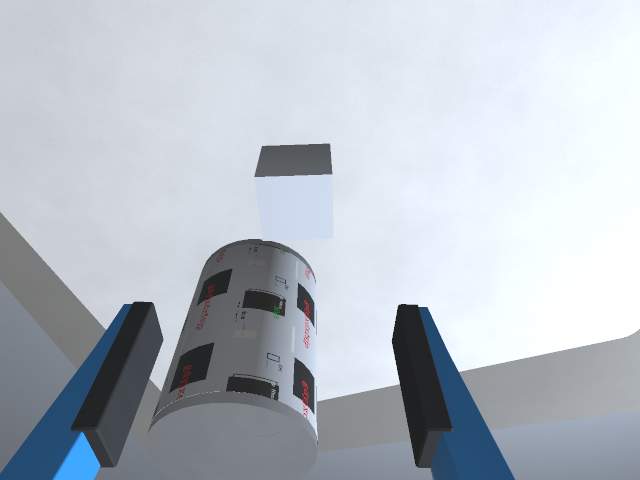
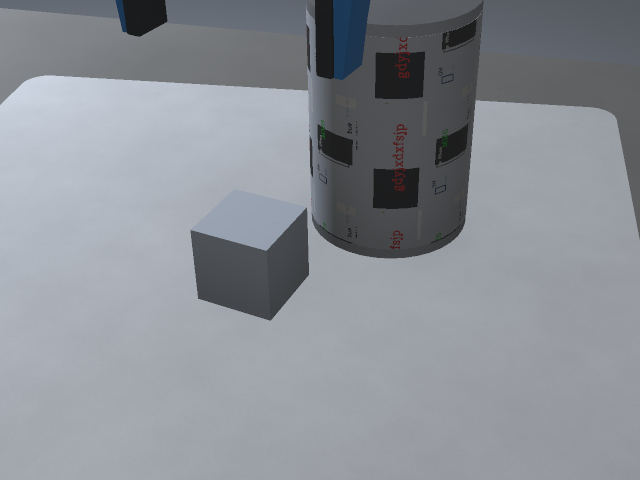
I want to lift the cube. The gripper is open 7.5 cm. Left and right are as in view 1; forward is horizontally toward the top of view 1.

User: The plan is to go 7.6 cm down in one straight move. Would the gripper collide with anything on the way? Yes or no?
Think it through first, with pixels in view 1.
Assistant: Path of the gripper's tip: (277, 322) to (289, 201)
Height above the table: 11.3 cm to 3.6 cm
Nothing is in the way.
Answer: No
